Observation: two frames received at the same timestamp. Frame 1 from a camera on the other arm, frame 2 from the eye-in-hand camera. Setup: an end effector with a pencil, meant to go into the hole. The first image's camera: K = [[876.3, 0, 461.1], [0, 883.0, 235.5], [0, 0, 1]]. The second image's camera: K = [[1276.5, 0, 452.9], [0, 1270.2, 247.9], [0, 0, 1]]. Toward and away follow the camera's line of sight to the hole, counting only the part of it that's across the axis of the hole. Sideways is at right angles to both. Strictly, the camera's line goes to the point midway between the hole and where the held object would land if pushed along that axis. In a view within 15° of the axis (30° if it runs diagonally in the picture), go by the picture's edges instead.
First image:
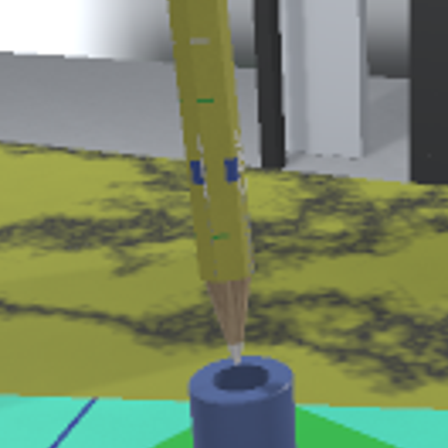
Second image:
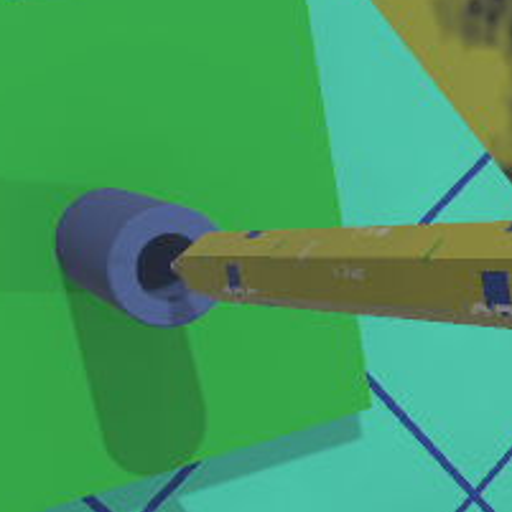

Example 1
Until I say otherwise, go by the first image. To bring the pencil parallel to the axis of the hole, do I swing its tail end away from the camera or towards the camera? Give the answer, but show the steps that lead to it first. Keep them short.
If it were straight, the pencil would be seen about 64° from end-on
It's seen about 70° from end-on
Its tail end leans 70 - 64 = 6° away from the camera, so its leading end points towards the camera
Final answer: Towards
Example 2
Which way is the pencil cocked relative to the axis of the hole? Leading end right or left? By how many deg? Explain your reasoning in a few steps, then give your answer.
Leading end at [237, 363]
50 mm back along its center line: [208, 97]
If it were straight, that would be at [220, 100]
The difference has a component of 12.4 px left
At about 5.92 px/mm, that's 12.4 / 5.92 = 2.1 mm
Its tail end leans asin(2.1 / 50) = 2° that way, so its leading end points right
Final answer: 2 degrees right
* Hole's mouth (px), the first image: [241, 377]
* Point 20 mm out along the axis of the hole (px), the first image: [235, 279]
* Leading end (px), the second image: [173, 265]
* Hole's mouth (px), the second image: [170, 267]
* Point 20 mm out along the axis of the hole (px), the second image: [211, 285]
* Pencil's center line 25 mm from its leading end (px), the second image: [231, 267]
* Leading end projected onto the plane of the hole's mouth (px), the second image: [168, 263]
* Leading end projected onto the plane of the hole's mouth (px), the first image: [238, 377]
